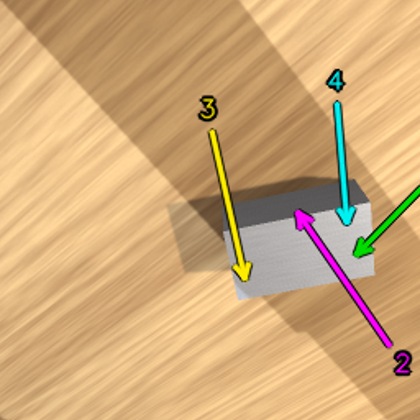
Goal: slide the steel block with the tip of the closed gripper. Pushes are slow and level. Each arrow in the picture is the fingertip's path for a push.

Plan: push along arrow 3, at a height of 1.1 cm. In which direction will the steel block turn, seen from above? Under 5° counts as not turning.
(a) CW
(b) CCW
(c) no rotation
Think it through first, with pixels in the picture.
The push goes from (212, 131) to (244, 278).
In the picture, it goes mostly down.
The center of mass is at (296, 239).
The push's line passes left of the center of mass.
Pushing down, left of the center of mass, turns it counterclockwise.
Answer: b
